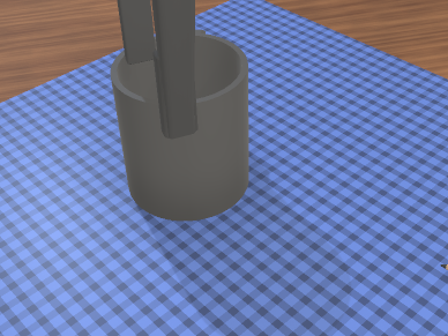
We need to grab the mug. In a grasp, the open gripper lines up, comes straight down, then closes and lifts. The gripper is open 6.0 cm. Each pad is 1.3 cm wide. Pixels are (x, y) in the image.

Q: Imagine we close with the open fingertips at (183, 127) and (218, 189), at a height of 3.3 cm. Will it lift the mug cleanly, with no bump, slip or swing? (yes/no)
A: yes
